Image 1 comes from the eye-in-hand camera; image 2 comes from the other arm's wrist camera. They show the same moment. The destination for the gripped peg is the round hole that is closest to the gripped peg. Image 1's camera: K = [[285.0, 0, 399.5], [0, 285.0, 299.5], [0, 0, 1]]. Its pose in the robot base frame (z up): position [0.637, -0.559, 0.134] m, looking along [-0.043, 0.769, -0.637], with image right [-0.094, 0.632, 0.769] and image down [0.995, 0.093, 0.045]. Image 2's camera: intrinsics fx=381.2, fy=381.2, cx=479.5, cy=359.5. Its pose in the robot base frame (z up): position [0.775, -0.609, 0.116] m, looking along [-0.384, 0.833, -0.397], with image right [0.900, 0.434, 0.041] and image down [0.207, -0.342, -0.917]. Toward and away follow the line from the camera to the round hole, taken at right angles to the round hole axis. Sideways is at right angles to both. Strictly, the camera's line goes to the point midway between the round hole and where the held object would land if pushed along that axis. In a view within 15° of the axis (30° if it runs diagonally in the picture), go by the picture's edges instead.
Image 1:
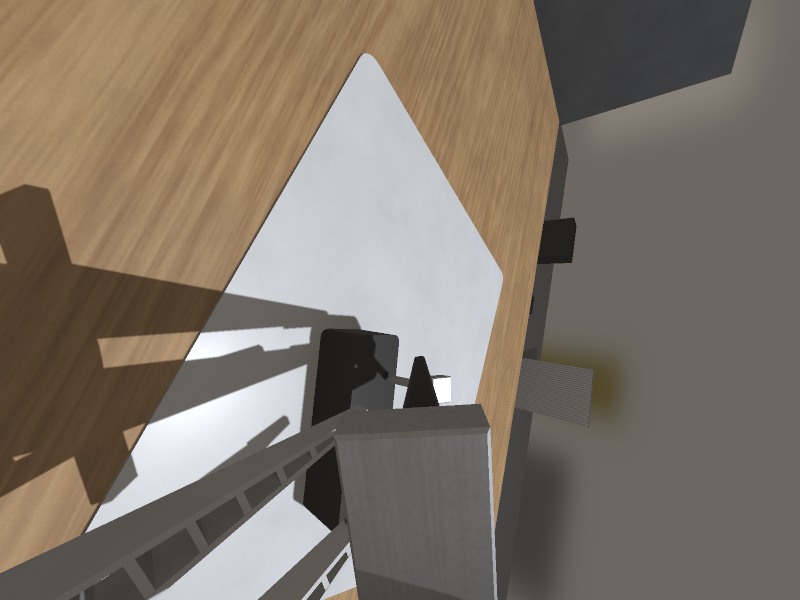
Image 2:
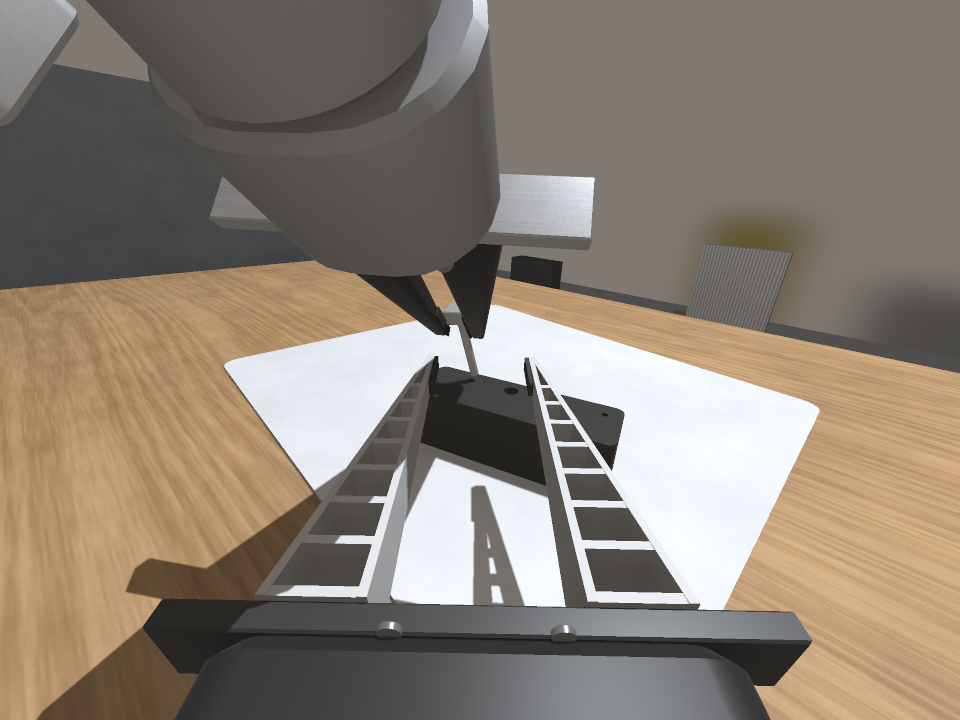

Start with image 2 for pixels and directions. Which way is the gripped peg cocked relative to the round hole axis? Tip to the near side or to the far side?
Far side

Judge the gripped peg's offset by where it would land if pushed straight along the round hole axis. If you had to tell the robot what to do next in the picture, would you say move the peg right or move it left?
I'd say move it left.

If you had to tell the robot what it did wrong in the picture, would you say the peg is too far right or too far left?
I'd say it's too far right.

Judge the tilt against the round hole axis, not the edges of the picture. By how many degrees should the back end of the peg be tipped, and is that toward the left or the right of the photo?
13°, toward the right.

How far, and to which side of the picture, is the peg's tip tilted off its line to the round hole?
13° to the right
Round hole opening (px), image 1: [385, 375]
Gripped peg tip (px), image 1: [392, 379]
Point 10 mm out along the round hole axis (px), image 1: [397, 378]
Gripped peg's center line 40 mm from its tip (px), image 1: [432, 388]
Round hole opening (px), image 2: [470, 380]
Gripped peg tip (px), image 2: [474, 373]
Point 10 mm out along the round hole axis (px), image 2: [471, 366]
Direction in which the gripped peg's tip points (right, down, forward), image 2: [0.19, 0.81, 0.56]
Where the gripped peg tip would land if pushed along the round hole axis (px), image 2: [474, 380]
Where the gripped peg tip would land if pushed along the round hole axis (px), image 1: [386, 377]
